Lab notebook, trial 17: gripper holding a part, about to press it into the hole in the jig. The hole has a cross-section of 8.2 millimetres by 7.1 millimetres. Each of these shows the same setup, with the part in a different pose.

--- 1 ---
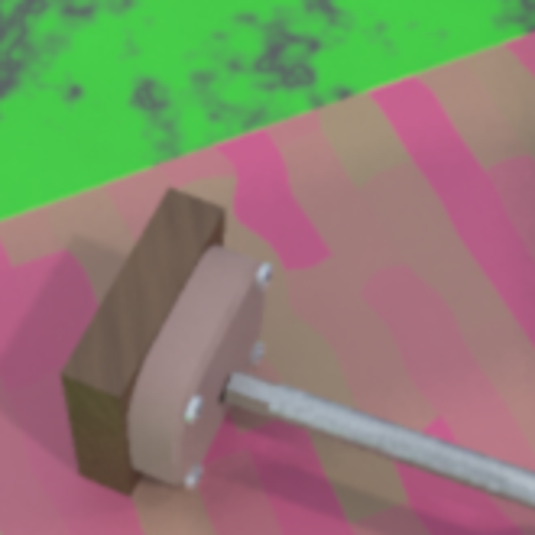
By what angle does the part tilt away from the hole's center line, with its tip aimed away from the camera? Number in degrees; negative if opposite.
-2
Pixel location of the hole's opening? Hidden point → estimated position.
(226, 387)
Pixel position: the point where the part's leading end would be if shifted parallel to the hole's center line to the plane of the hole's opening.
(226, 383)
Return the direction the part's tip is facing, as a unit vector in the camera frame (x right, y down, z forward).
[-0.93, -0.34, 0.14]

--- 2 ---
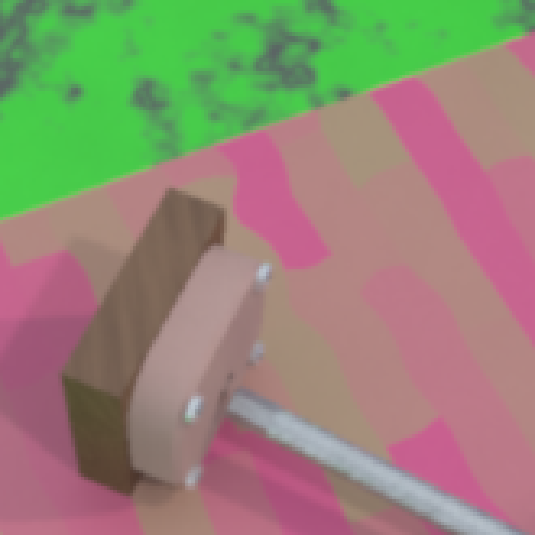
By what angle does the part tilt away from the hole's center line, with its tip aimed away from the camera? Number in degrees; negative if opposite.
1
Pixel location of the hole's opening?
(226, 387)
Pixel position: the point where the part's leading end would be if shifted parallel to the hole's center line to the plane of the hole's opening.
(221, 396)
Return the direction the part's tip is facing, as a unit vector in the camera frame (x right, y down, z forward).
[-0.87, -0.47, 0.16]

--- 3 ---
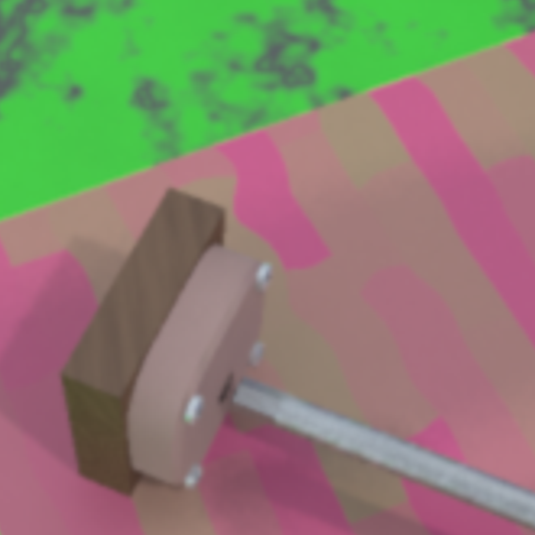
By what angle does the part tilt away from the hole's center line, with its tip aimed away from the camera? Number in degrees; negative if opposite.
0
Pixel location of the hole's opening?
(226, 387)
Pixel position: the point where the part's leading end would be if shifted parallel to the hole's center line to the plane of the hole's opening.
(226, 387)
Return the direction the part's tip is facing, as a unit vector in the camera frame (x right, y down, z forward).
[-0.91, -0.38, 0.16]

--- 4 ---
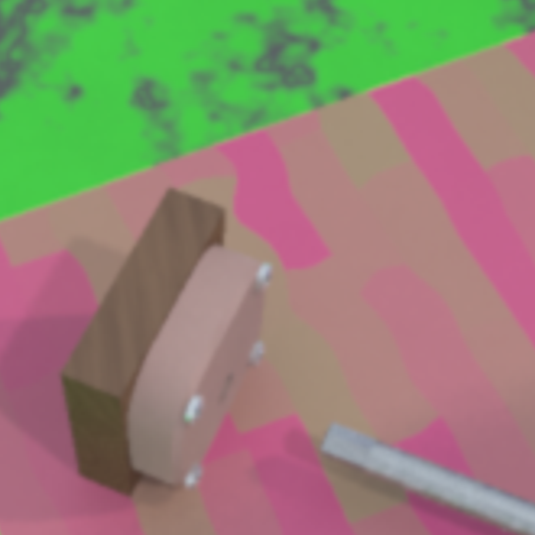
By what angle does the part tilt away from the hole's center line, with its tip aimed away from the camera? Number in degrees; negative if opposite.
0
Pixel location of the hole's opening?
(226, 387)
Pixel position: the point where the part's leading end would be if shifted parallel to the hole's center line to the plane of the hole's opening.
(225, 398)
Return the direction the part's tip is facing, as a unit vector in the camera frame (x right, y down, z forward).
[-0.91, -0.38, 0.16]

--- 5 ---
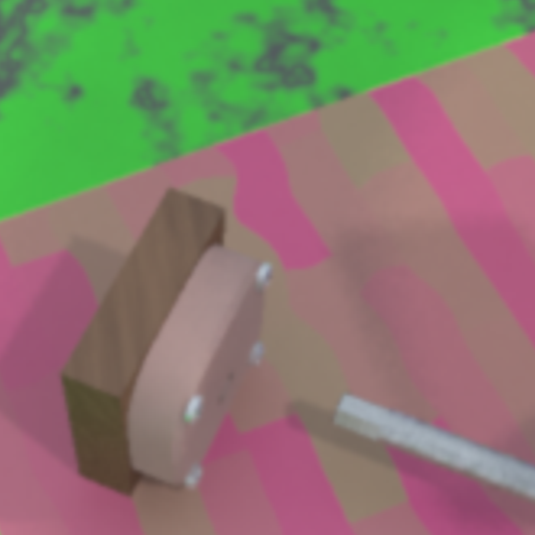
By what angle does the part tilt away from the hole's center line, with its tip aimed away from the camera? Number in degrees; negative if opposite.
0
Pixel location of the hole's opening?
(226, 387)
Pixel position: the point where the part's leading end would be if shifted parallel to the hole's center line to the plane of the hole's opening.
(237, 366)
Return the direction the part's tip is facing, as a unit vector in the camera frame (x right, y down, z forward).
[-0.91, -0.38, 0.16]

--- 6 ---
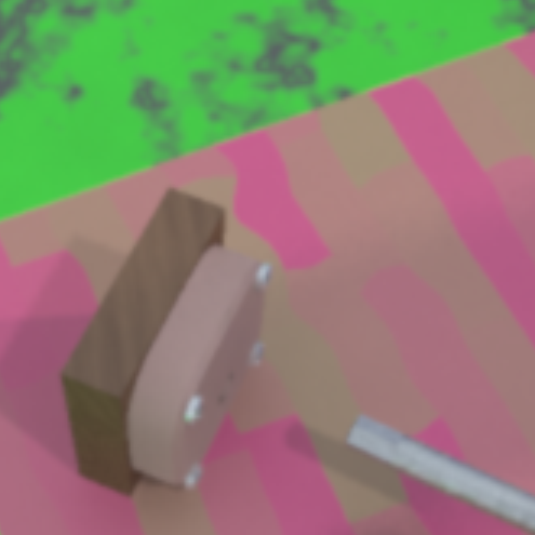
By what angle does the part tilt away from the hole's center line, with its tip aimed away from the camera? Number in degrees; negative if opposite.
2
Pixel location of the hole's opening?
(226, 387)
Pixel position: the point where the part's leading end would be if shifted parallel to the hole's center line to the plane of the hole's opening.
(226, 379)
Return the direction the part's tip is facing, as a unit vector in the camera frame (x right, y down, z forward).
[-0.88, -0.44, 0.18]

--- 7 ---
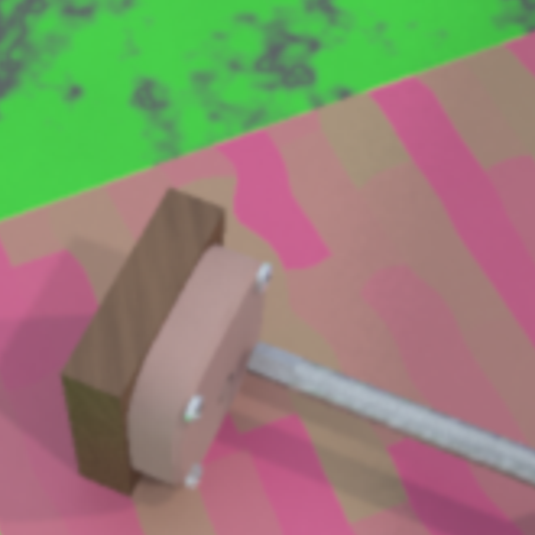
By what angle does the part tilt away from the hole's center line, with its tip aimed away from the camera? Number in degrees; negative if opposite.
0
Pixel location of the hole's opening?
(226, 387)
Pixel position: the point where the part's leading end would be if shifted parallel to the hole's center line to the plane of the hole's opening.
(243, 353)
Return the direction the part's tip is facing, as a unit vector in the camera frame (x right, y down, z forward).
[-0.91, -0.38, 0.16]

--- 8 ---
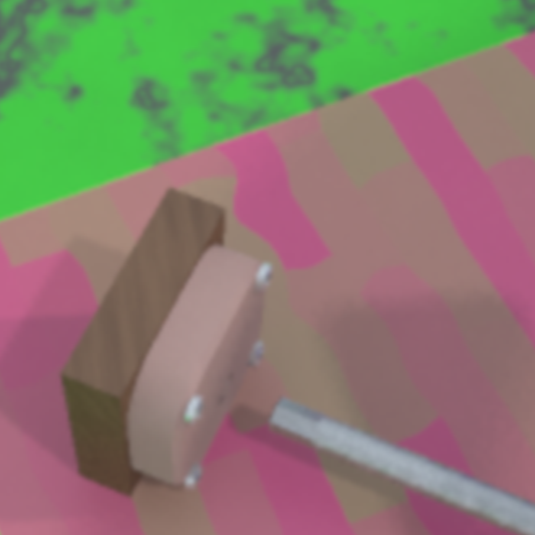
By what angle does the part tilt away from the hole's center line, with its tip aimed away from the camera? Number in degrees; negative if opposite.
1
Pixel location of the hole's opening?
(226, 387)
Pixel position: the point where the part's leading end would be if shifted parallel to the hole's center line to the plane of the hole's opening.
(225, 393)
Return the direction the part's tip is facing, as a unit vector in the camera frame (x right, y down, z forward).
[-0.90, -0.40, 0.17]
